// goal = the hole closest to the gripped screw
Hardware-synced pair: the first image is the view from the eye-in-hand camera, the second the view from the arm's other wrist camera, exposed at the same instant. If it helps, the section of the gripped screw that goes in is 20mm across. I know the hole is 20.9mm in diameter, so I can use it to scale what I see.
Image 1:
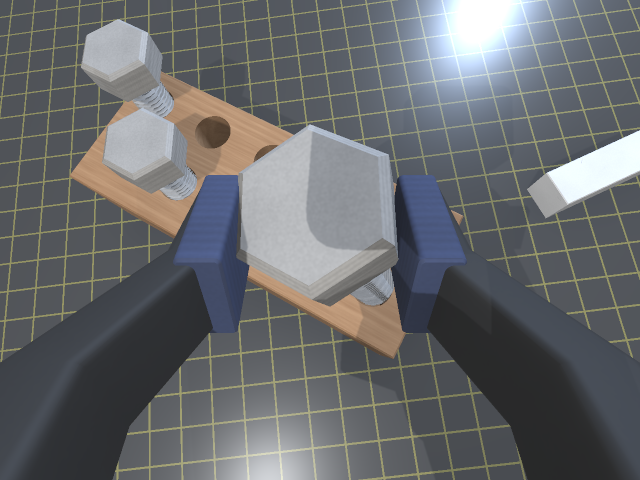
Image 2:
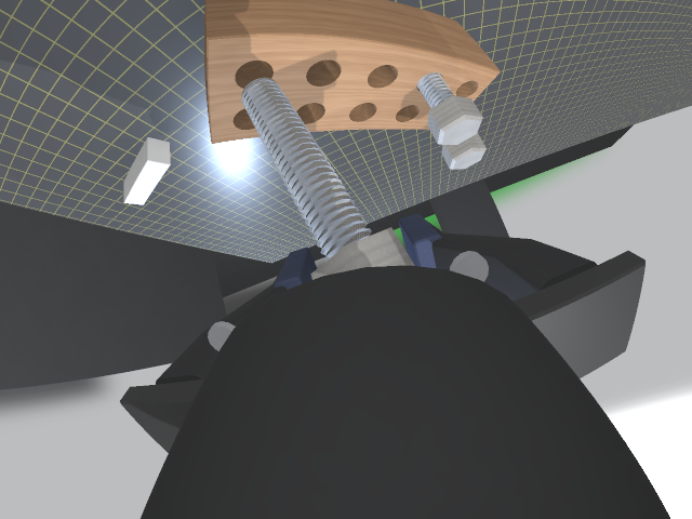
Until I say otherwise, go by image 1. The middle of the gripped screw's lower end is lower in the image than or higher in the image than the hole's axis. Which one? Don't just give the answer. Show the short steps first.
Tip at [372, 283], hole at [372, 285]
Gap along the axis ≈ 16.8 mm
Pushed straight in, it lands at [370, 288]
Its miss has a component of 2.9 px down in the image
Scale that way ≈ 1.99 px/mm
Offset = 2.9 / 1.99 = 1.5 mm
Answer: Lower
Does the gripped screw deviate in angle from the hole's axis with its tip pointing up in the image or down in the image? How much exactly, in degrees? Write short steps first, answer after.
Tip at [372, 283]
50 mm back along its center line: [356, 264]
If it were straight, that would be at [383, 261]
The difference has a component of 1.2 px down in the image
At about 2.9 px/mm, that's 1.2 / 2.9 = 0.4 mm
Its back end leans asin(0.4 / 50) = 0° that way
Answer: 0°
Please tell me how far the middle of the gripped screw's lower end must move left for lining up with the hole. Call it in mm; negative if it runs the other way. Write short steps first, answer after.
Tip at [372, 283], hole at [372, 285]
Gap along the axis ≈ 16.8 mm
Pushed straight in, it lands at [370, 288]
Its miss has a component of 1.9 px left
Scale that way ≈ 2.0 px/mm
Offset = 1.9 / 2.0 = 1.0 mm
Answer: -1.0
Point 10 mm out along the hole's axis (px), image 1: [373, 282]
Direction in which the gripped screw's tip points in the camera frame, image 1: [0.24, 0.24, 0.94]
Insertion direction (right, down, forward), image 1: [0.05, 0.26, 0.96]
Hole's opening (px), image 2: [254, 75]
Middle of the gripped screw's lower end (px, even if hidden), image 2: [259, 92]
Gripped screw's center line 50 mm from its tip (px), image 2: [300, 162]
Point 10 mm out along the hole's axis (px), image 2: [257, 86]
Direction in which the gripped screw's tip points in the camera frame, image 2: [-0.47, -0.85, 0.23]
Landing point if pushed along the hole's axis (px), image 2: [254, 73]
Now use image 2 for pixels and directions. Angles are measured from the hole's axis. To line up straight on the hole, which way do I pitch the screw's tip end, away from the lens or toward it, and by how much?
Toward the lens, 3°
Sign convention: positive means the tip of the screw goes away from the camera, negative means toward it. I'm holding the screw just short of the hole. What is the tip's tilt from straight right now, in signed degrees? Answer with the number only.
3
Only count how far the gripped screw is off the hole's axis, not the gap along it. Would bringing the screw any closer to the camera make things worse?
Yes
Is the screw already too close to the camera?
Yes
